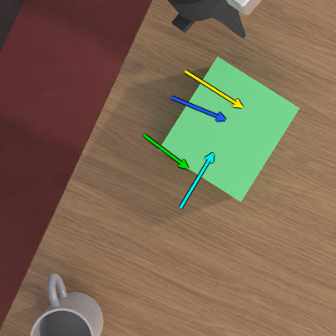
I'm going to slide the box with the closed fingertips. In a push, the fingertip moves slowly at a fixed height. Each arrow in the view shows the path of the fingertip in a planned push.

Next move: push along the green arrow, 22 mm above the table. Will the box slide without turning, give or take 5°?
No
